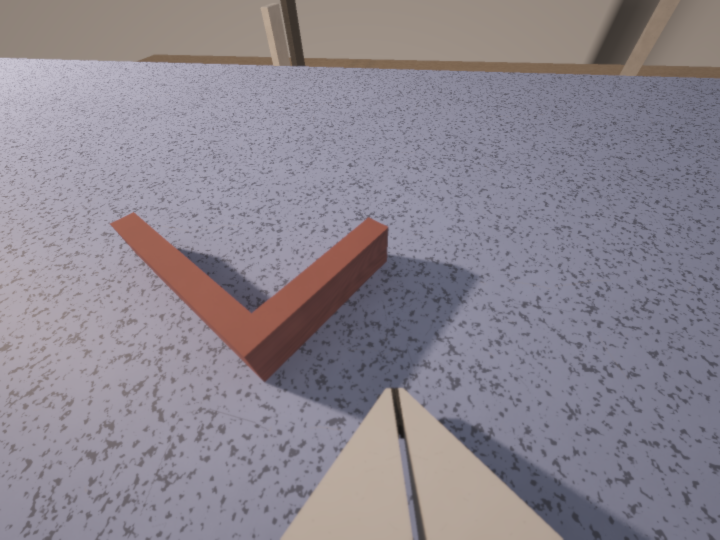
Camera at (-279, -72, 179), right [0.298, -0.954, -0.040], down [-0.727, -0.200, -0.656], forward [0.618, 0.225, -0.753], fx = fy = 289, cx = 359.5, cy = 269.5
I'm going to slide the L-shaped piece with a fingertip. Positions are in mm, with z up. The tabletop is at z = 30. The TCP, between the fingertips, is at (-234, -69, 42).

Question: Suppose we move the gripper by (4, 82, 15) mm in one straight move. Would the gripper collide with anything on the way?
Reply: Yes.
